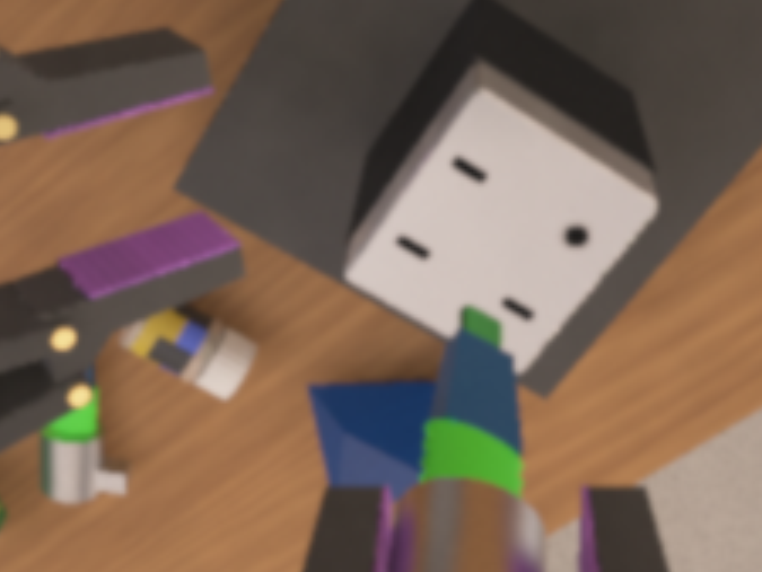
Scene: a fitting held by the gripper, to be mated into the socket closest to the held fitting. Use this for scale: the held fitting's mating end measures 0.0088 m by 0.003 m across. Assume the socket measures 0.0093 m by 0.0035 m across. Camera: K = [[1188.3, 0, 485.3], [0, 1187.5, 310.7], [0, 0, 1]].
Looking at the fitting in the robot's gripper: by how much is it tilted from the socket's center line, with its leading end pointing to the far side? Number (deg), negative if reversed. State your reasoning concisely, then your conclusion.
If it were straight, the fitting would be seen about 31° from end-on
It's seen about 33° from end-on
Its tail end leans 33 - 31 = 2° to the far side, so its leading end points to the near side
=> -2
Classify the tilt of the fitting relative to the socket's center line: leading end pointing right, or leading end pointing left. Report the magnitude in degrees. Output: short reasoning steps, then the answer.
Leading end at (481, 317)
50 mm back along its center line: (472, 496)
If it were straight, that would be at (478, 488)
The difference has a component of 6.6 px left
At about 6.61 px/mm, that's 6.6 / 6.61 = 1.0 mm
Its tail end leans asin(1.0 / 50) = 1° that way, so its leading end points right
=> Right, 1°
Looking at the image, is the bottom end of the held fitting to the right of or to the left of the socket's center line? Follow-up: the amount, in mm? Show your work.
Leading end at (481, 317), socket at (469, 170)
Gap along the axis ≈ 59.4 mm
Pushed straight in, it lands at (482, 184)
Its miss has a component of 13.5 px right
Scale that way ≈ 4.36 px/mm
Offset = 13.5 / 4.36 = 3.1 mm
=> Right, 3.1 mm
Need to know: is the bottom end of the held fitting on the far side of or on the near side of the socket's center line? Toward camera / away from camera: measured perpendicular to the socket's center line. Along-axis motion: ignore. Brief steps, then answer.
Leading end at (481, 317), socket at (469, 170)
Gap along the axis ≈ 59.4 mm
Pushed straight in, it lands at (482, 184)
Its miss has a component of 13.9 px to the far side
Scale that way ≈ 4.0 px/mm
Offset = 13.9 / 4.0 = 3.5 mm
=> Far side
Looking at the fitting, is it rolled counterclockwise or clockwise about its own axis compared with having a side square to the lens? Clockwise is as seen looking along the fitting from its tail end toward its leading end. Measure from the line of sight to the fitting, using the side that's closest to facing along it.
Clockwise
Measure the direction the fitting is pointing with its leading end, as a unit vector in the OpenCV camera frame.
[0.02, -0.54, 0.84]
